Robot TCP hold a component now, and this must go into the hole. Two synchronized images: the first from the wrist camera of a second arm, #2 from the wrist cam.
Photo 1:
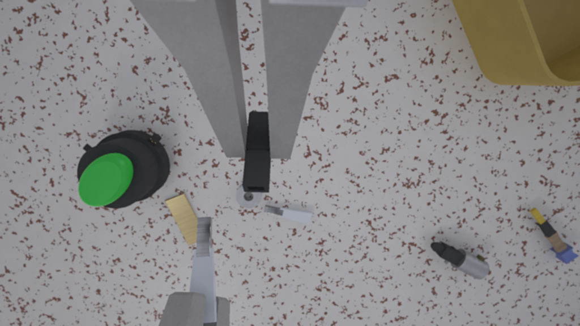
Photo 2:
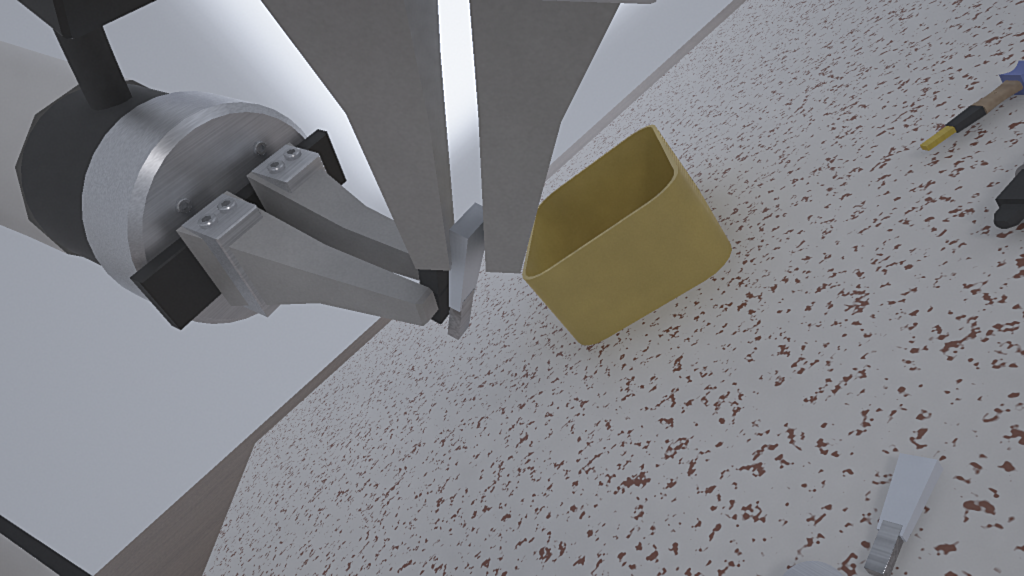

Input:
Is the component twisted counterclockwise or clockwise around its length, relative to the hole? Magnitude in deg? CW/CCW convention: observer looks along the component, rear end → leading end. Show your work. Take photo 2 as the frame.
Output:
Across its leading end, its midline runs from (452, 327) to (463, 333)
Matched to the hole, that would run from (452, 327) to (463, 333)
So it's rolled about 0°
Answer: 0°
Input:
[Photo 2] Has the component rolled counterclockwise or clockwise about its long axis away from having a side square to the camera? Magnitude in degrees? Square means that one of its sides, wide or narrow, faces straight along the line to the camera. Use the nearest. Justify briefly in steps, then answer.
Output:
Across its leading end, its midline runs from (452, 327) to (463, 333)
Square to the camera, that would run from (451, 329) to (464, 331)
So it's rolled about 26° clockwise
Answer: Clockwise, 26°
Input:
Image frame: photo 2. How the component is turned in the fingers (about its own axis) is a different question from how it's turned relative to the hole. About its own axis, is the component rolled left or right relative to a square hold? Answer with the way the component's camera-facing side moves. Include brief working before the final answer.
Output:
Across its leading end, its midline runs from (452, 327) to (463, 333)
Square in the fingers, that would run from (451, 329) to (464, 331)
So it's rolled about 26° left
Answer: Left
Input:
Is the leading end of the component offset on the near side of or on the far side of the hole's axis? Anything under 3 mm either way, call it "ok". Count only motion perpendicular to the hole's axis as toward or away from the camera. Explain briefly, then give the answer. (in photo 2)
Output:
Photo 2: leading end at (458, 330), hole at (434, 252)
Photo 1: leading end at (205, 217), hole at (256, 188)
Let g be the gap along the axis, d the offset away from photo 2's camera, and s the offset to the right in photo 2
s ≈ 4.8 mm
In photo 2 it looks -19.6 mm out along the axis: 0.65 g + 0.76 d - 0.02 s = -19.6
In photo 1 it looks 12.6 mm out along the axis: 0.93 g - 0.24 d + 0.27 s = 12.6
Solving: g = 4.5 mm, d = -29.5 mm
Answer: Near side
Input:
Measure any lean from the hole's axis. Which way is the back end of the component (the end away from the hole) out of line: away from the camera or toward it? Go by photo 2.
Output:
Away from the camera
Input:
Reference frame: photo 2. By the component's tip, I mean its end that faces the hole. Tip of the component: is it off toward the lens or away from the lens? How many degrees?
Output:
Toward the lens, 3°
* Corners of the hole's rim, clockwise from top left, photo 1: (247, 186), (263, 187), (264, 191), (248, 190)
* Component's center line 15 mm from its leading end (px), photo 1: (203, 257)
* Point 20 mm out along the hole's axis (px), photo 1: (251, 248)
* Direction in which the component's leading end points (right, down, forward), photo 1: [-0.07, -0.92, 0.39]
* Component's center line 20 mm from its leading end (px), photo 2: (464, 277)
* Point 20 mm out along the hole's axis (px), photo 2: (430, 201)
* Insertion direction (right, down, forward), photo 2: [-0.05, 0.60, 0.80]
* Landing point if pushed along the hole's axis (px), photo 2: (458, 340)
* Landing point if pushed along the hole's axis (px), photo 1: (206, 206)
